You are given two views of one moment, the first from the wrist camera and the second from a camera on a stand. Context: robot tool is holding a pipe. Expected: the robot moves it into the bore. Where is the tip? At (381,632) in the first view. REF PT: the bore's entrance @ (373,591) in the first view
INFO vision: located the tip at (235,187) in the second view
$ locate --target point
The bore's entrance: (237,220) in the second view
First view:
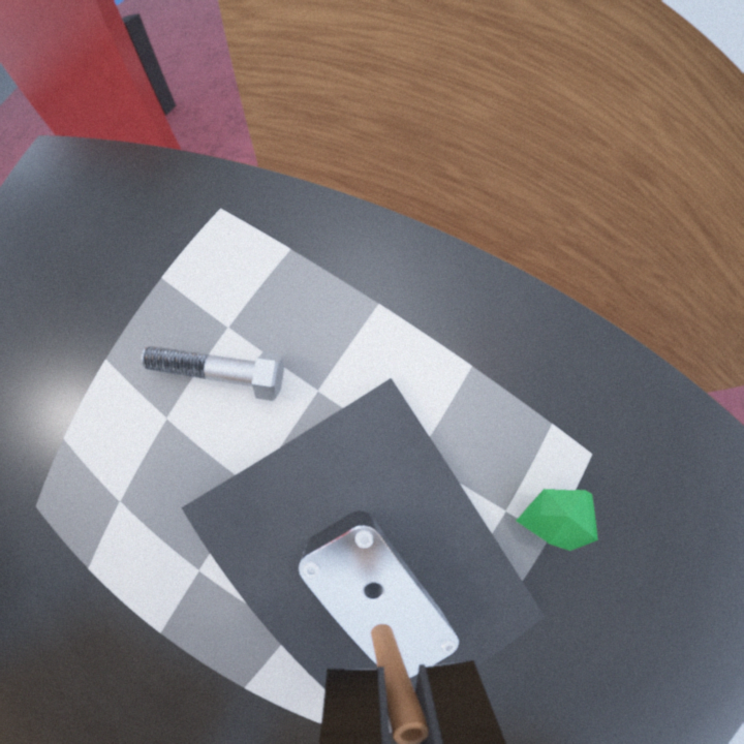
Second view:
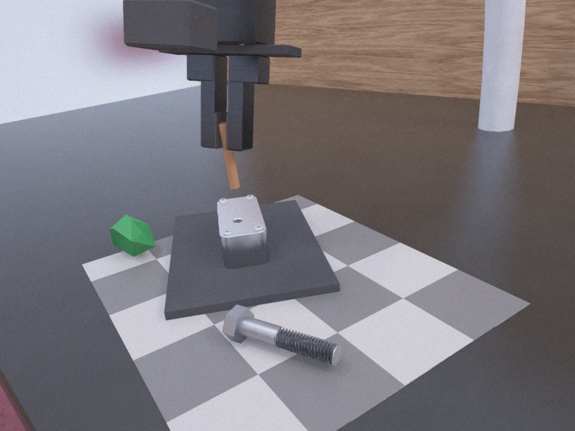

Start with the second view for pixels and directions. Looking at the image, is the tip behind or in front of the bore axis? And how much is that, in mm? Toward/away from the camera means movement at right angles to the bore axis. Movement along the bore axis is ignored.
behind, 3 mm
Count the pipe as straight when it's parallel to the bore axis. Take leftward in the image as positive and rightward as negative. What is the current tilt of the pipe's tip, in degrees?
-2°
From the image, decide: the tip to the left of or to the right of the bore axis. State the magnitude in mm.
right, 1 mm
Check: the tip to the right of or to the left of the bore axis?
right
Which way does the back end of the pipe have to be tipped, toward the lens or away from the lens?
Away from the lens
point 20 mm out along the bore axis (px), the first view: (378,616)
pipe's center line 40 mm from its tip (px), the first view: (403,709)
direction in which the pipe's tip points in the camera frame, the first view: [-0.09, 0.25, 0.96]
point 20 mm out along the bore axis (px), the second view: (234,196)
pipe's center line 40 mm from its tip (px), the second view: (225,136)
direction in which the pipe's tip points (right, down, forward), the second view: [0.11, 0.88, 0.46]
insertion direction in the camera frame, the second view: [0.08, 0.91, 0.41]
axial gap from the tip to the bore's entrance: 26 mm
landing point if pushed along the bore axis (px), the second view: (239,218)
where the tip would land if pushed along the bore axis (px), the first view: (374,598)
